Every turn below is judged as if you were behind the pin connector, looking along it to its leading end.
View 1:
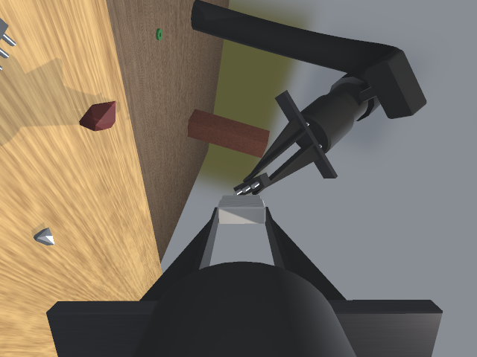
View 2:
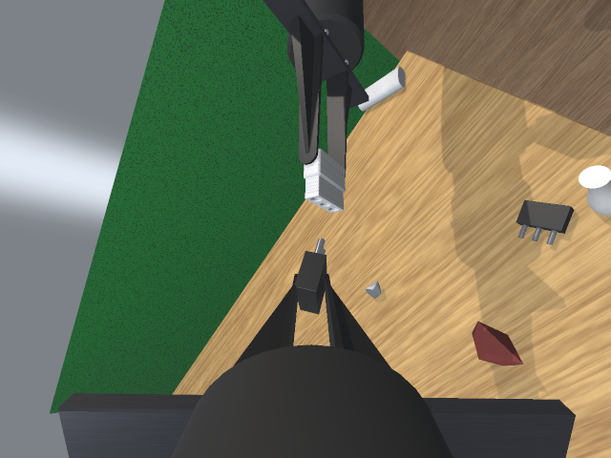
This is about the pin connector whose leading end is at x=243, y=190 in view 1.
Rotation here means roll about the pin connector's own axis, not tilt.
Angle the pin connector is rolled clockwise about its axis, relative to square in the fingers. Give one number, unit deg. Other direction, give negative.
-4
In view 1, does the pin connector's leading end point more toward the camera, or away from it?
Toward
